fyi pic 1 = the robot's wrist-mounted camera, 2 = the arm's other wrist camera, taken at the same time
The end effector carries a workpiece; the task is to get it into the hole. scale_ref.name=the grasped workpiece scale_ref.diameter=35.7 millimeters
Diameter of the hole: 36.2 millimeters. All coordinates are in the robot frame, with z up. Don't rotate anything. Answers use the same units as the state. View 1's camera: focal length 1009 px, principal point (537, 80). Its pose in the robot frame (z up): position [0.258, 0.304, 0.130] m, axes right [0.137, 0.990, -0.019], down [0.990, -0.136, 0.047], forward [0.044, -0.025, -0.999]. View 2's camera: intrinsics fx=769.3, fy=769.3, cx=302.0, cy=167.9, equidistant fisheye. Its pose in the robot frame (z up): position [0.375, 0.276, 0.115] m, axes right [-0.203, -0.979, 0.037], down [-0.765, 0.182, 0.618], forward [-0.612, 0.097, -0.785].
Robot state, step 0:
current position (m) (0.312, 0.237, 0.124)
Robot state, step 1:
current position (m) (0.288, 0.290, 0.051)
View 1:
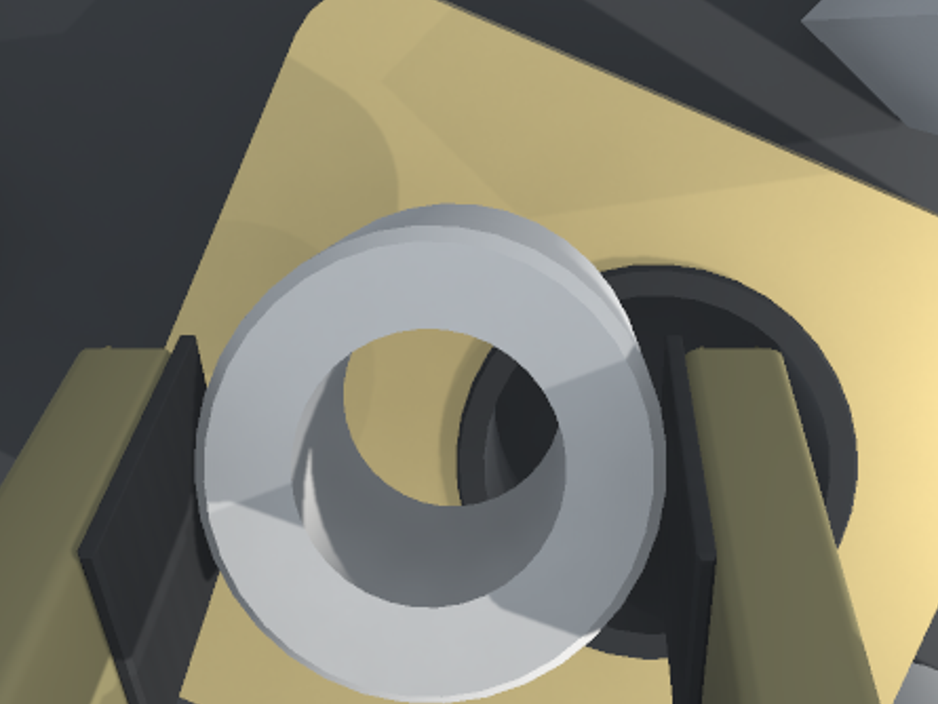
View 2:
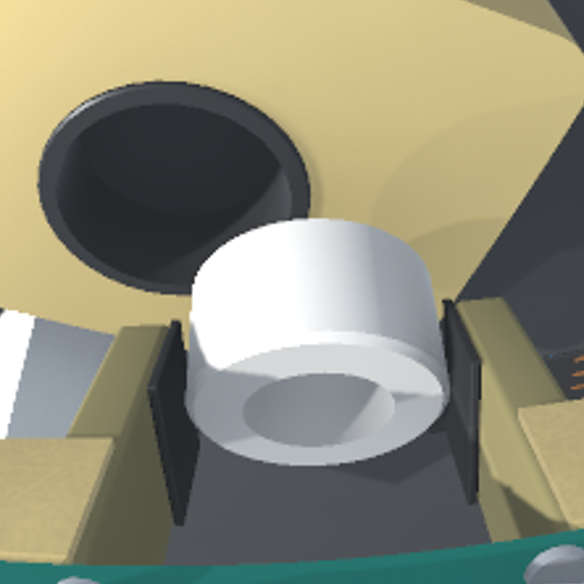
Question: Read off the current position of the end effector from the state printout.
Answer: (0.288, 0.290, 0.051)

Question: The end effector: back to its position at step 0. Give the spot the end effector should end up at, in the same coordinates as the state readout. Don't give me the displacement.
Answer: (0.312, 0.237, 0.124)

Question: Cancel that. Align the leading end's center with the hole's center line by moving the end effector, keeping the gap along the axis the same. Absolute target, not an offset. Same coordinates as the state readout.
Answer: (0.302, 0.308, 0.051)
